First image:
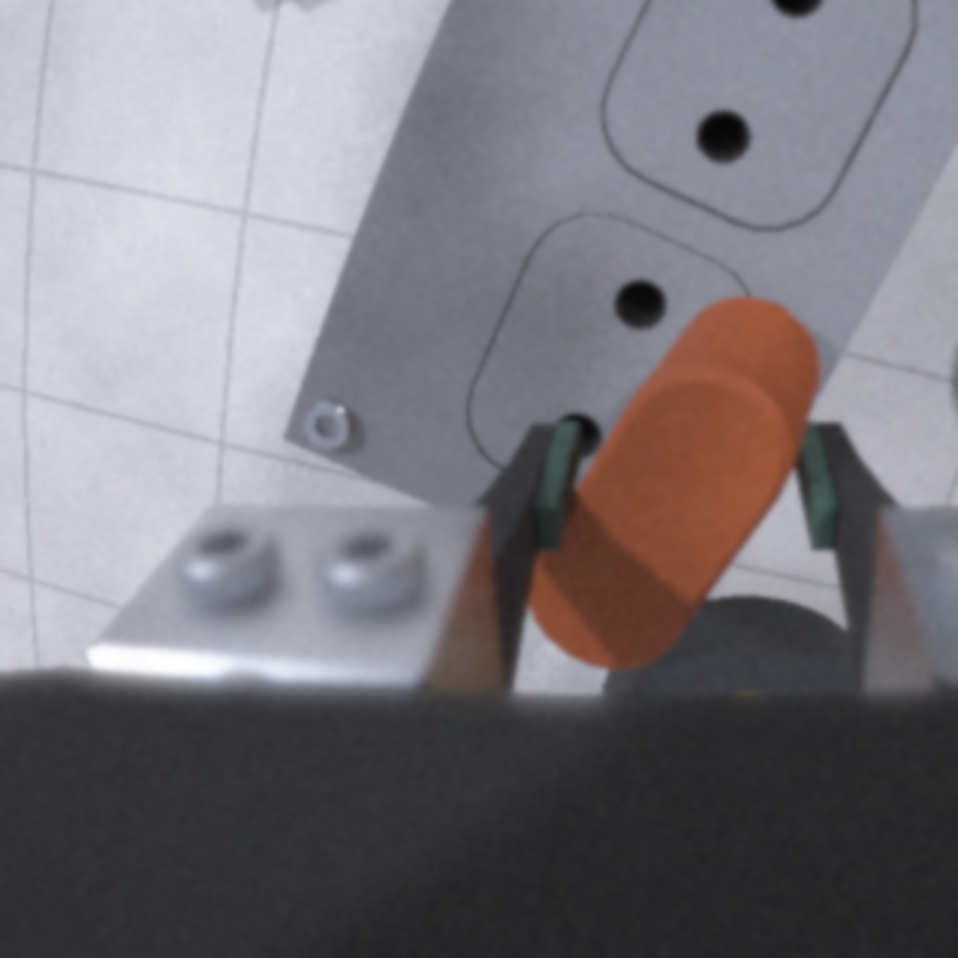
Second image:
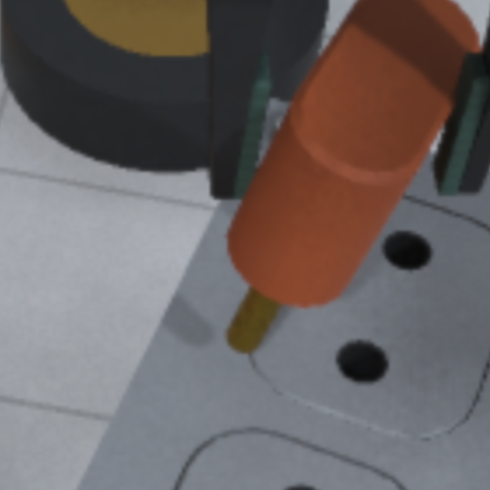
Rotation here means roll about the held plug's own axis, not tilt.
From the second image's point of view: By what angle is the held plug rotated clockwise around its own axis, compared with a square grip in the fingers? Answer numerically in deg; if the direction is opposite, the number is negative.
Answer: 30
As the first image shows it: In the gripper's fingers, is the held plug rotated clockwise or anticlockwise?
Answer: clockwise
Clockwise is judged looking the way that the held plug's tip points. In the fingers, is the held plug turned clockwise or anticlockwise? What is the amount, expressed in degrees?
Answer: clockwise, 30°
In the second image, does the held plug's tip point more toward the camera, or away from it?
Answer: away
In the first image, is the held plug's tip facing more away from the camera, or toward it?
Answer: away
